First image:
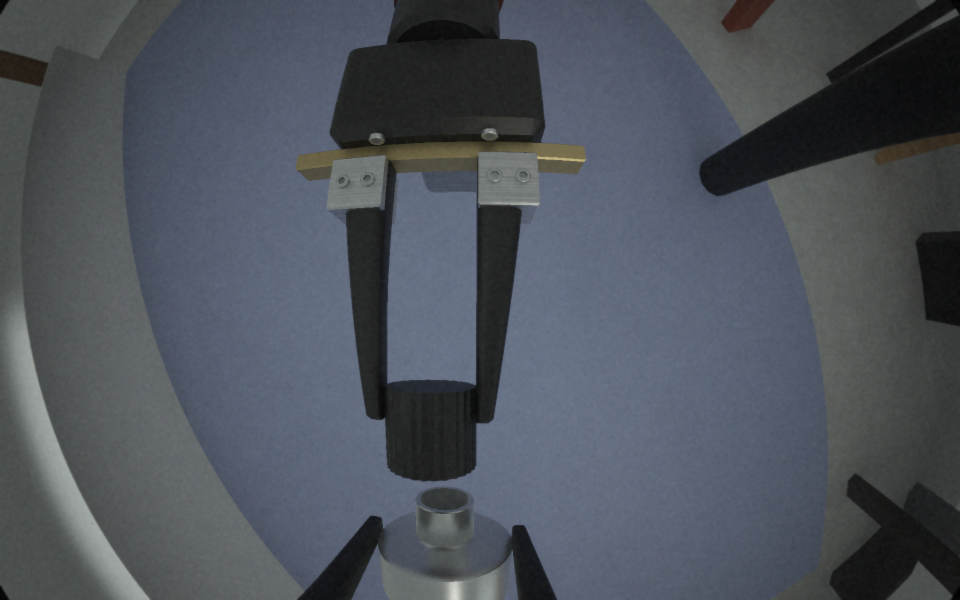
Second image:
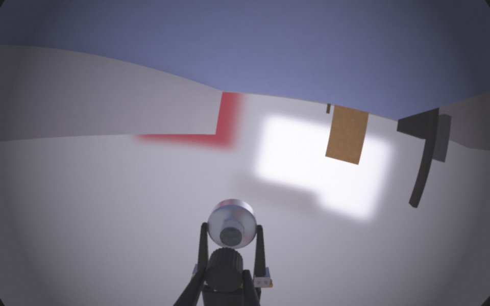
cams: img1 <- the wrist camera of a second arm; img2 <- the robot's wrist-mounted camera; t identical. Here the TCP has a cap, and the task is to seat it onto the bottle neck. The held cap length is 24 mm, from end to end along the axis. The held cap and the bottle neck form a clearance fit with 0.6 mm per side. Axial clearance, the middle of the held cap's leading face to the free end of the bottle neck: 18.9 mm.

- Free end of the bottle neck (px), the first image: (444, 498)
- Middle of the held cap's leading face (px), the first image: (431, 464)
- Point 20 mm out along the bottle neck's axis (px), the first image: (444, 446)
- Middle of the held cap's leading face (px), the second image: (226, 260)
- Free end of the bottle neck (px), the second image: (230, 237)
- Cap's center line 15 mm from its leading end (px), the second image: (224, 271)
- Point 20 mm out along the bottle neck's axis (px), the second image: (229, 248)
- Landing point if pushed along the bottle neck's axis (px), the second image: (228, 249)
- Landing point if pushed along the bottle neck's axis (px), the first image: (432, 516)
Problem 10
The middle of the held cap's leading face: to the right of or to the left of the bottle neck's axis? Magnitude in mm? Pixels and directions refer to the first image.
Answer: 4.1 mm left
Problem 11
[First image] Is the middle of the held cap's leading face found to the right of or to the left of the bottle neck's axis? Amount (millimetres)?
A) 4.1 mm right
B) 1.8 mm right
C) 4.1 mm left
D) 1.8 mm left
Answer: C
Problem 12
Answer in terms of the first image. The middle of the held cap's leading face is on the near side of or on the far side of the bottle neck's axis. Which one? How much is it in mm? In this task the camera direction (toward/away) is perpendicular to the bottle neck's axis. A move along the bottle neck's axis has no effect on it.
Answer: 12.5 mm to the near side
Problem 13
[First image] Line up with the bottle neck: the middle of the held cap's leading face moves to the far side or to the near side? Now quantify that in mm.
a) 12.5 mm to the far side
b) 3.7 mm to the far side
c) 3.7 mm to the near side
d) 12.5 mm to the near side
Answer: a
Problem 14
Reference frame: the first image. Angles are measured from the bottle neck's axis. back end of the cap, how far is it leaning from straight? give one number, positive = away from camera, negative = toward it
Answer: +2°
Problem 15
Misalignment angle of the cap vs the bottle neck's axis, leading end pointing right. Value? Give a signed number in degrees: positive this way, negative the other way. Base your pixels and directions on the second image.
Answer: +1
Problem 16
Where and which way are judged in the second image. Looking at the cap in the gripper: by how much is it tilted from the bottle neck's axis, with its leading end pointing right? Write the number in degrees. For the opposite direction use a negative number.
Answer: +1
